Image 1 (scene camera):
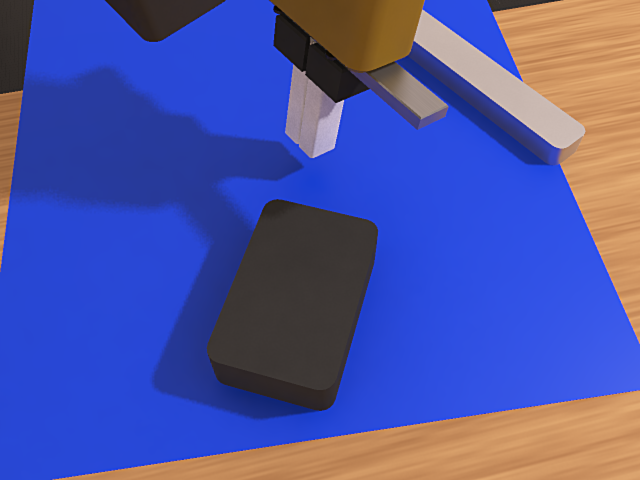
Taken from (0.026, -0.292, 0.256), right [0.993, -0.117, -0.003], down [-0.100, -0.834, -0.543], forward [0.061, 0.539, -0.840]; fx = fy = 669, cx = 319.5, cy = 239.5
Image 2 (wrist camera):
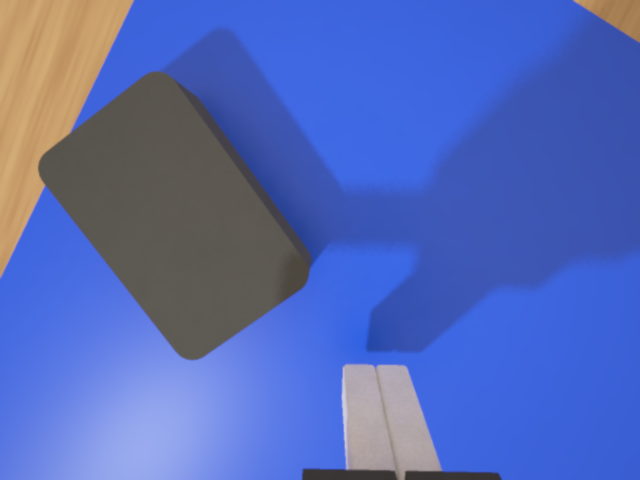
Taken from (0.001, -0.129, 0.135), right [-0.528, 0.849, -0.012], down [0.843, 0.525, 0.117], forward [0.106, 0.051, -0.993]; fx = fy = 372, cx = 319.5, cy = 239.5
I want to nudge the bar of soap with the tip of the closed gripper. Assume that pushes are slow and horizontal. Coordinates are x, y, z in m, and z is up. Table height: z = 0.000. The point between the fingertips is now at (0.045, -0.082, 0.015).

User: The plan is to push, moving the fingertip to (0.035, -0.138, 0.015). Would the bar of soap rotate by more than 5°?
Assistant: No
